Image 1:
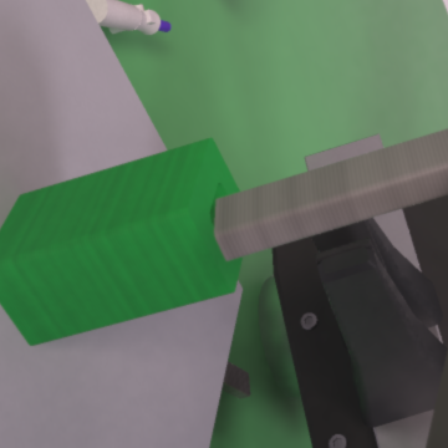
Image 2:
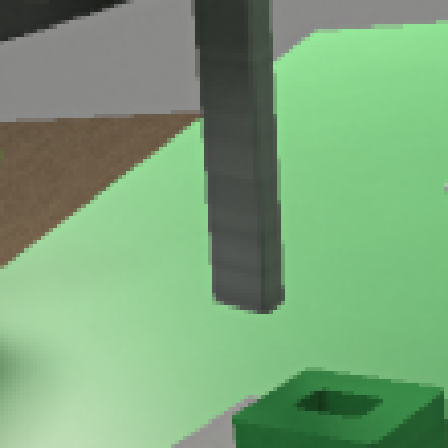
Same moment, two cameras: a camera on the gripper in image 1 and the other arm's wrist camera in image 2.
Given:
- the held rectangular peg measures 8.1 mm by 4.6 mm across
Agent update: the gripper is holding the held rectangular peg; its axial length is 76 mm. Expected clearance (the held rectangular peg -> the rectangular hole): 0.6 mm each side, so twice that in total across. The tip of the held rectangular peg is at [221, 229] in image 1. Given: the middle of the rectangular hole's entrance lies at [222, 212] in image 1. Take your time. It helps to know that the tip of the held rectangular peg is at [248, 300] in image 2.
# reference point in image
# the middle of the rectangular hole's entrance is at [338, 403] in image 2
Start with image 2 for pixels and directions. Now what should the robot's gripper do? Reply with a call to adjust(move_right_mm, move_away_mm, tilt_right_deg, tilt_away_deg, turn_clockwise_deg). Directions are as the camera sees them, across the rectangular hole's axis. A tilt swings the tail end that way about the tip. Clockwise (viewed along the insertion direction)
adjust(8.8, -18.1, -4, 7, 2)
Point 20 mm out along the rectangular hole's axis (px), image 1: [351, 176]
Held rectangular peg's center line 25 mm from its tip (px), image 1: [415, 170]
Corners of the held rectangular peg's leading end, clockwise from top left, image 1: [216, 196], [229, 224], [227, 264], [213, 235]
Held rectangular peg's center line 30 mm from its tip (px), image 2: [235, 62]
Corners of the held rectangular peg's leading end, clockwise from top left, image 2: [210, 301], [232, 286], [287, 300], [266, 315]
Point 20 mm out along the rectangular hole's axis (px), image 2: [318, 231]
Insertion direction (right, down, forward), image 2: [0.10, 0.96, 0.25]
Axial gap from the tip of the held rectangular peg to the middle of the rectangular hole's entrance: 7.1 mm
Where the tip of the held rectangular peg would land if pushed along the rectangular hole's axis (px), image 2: [255, 355]
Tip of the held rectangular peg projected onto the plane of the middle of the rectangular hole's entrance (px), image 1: [170, 243]
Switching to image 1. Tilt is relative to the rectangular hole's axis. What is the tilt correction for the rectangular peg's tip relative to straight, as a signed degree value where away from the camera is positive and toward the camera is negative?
+8°
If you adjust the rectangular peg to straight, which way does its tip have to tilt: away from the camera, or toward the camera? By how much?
Away from the camera, 8 degrees
